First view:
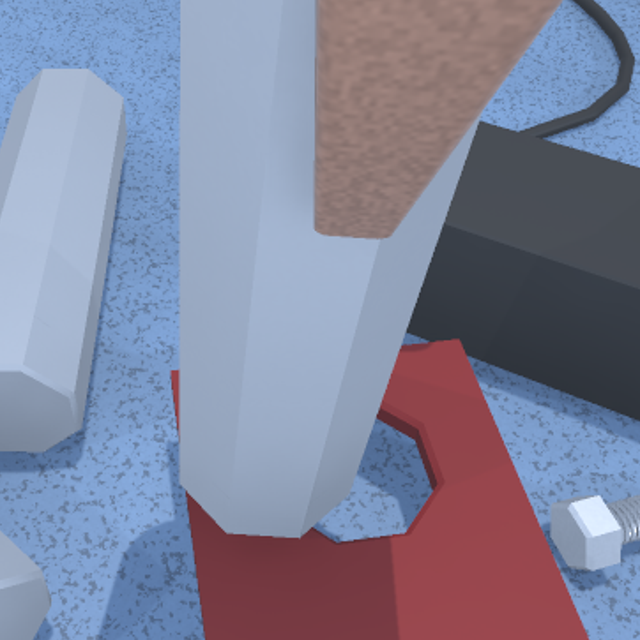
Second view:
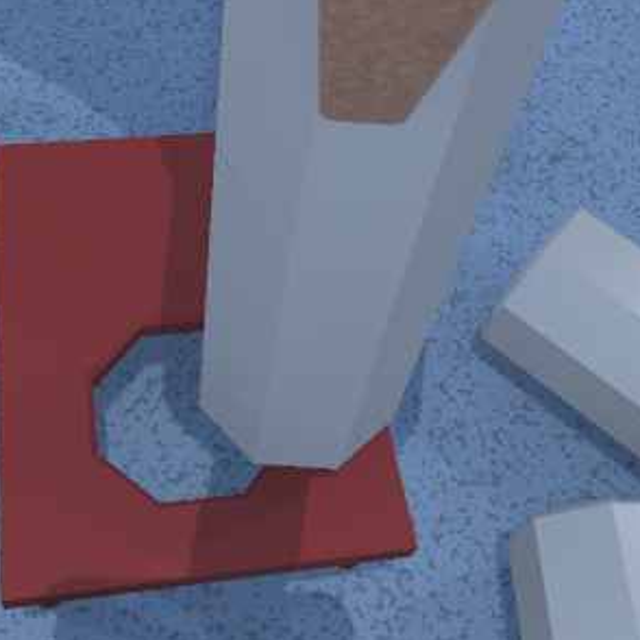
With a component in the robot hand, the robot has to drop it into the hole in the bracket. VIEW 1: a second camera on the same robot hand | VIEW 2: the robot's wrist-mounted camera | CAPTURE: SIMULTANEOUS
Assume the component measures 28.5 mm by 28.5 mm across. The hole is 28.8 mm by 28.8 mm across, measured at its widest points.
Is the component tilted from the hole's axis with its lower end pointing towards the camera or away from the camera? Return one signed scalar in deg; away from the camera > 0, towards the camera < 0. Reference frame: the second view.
-3.4

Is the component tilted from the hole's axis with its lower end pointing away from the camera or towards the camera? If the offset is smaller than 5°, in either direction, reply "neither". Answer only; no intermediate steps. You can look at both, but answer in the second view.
neither

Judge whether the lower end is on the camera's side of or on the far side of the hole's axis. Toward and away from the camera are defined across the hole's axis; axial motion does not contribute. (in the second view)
Far side

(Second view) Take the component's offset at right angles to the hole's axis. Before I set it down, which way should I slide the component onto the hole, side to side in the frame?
Left

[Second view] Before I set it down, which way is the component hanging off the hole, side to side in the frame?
Right

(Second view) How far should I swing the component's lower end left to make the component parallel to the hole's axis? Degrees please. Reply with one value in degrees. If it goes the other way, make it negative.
2.9
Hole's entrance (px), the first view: (351, 462)
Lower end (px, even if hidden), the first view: (264, 460)
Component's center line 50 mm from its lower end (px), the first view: (296, 267)
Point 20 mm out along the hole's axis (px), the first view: (365, 394)
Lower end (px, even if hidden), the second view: (295, 380)
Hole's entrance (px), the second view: (190, 403)
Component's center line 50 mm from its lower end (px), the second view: (344, 160)
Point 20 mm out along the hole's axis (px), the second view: (198, 344)
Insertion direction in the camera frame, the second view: [-0.09, 0.55, 0.83]
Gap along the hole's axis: 4.4 mm
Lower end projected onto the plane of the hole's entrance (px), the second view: (291, 392)
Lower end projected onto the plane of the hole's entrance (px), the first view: (263, 474)

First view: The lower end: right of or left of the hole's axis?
Left

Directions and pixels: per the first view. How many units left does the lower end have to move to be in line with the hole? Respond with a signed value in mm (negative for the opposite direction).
-14.9
